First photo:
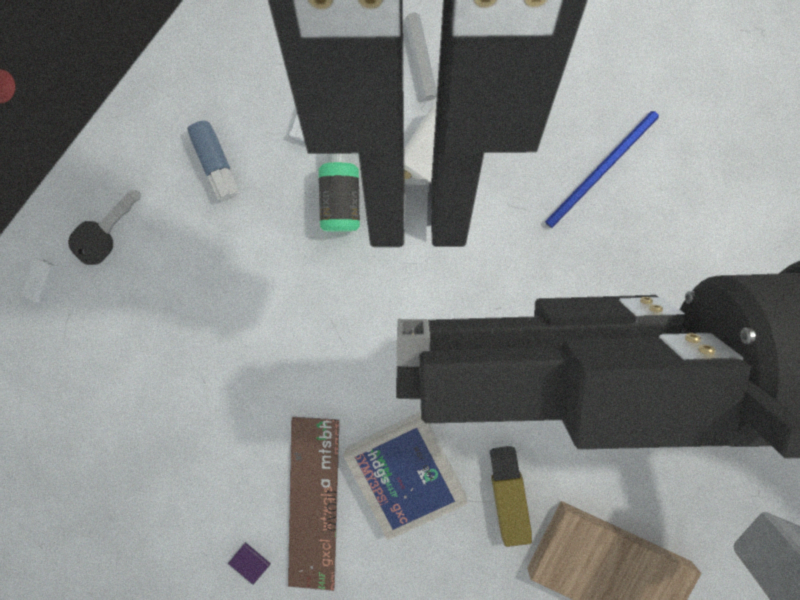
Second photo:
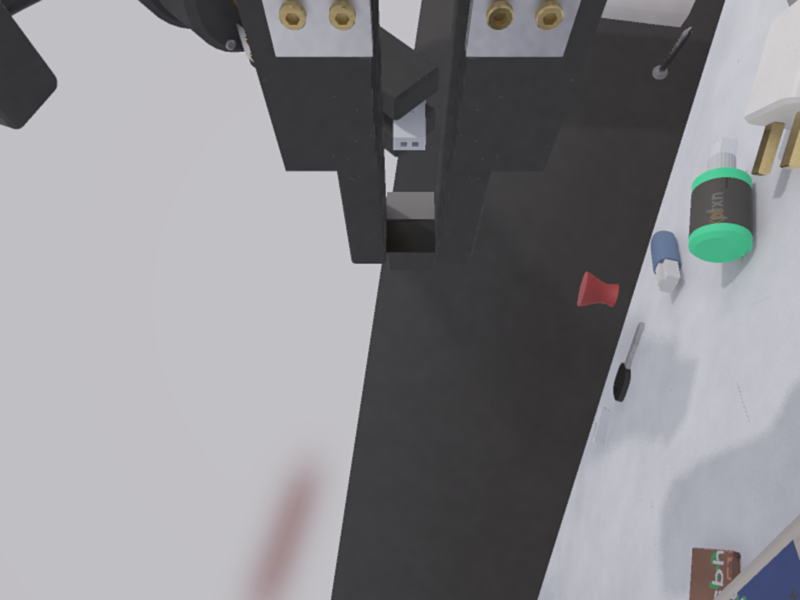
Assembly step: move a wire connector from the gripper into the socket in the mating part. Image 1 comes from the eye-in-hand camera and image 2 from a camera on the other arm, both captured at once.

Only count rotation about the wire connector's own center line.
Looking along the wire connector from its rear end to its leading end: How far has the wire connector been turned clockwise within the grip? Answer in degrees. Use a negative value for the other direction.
0
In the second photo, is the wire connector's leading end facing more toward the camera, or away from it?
toward
